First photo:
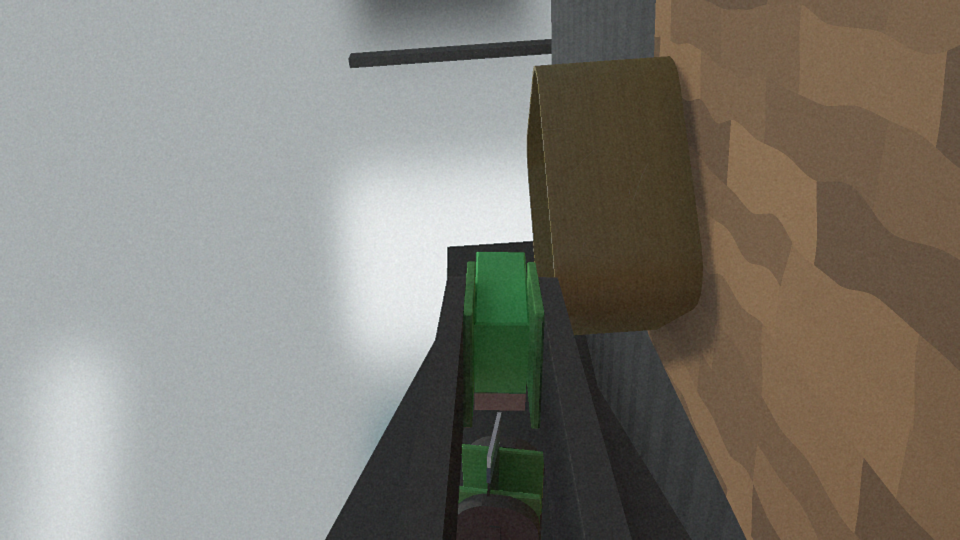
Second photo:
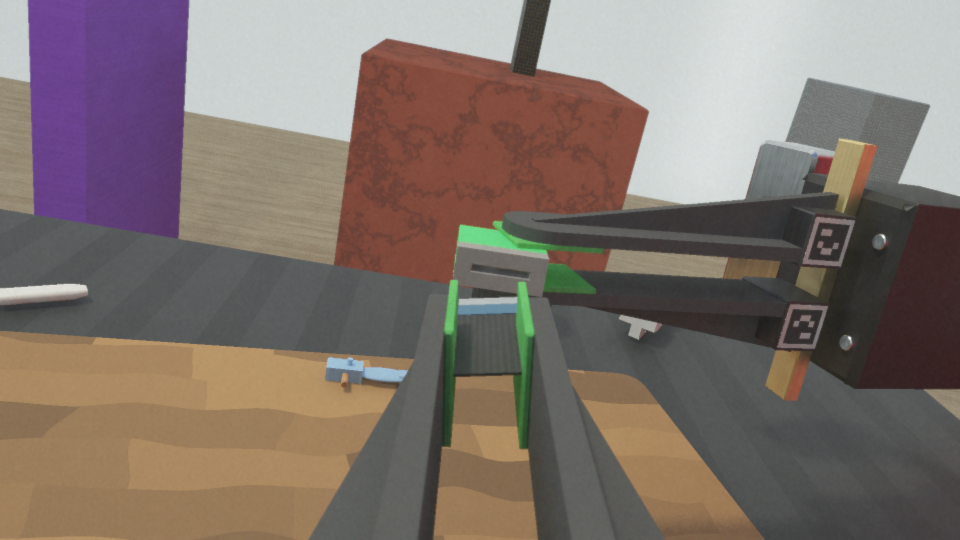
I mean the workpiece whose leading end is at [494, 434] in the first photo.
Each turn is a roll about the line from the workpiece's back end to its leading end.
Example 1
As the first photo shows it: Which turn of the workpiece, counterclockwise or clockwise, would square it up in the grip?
Counterclockwise
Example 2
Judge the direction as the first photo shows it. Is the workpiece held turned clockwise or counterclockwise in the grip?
Clockwise
